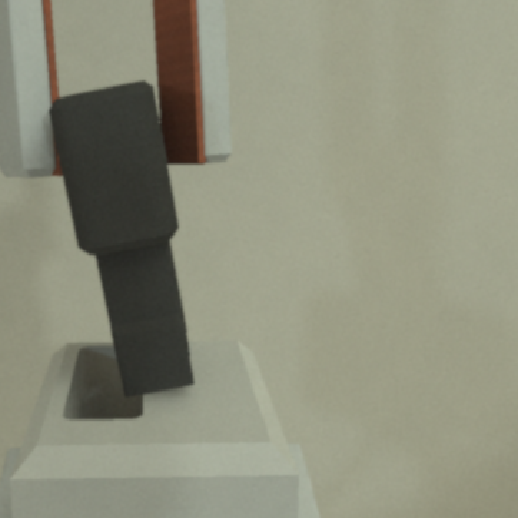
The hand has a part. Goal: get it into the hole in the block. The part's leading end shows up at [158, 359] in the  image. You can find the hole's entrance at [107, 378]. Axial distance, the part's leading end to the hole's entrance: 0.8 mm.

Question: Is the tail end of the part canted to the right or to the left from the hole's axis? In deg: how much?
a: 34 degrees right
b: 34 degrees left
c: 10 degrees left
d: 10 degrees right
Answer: c
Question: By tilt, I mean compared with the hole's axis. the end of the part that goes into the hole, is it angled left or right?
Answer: right
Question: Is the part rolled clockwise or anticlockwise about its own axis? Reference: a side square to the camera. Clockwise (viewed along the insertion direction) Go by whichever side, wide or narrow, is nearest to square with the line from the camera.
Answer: Clockwise
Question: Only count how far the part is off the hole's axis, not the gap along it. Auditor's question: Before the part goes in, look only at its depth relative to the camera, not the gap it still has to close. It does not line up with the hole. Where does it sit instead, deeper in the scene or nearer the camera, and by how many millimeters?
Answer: Deeper in the scene, 4.4 mm
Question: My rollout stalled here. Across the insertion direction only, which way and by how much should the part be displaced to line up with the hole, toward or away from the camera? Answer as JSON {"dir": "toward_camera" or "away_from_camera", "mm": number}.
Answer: {"dir": "toward_camera", "mm": 4.4}
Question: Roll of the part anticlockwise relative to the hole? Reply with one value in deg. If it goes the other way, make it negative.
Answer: 0
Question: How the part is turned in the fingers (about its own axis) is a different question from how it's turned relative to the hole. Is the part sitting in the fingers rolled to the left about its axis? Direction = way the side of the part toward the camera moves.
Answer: Yes
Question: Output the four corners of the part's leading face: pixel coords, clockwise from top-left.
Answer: [129, 338], [186, 327], [194, 385], [124, 397]
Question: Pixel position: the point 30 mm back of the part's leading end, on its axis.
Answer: [110, 117]
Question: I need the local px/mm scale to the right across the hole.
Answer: 8.3
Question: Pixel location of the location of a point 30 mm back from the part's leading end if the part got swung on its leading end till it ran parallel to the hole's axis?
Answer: [155, 112]
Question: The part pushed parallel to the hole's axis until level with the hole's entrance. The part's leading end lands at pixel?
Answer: [159, 365]
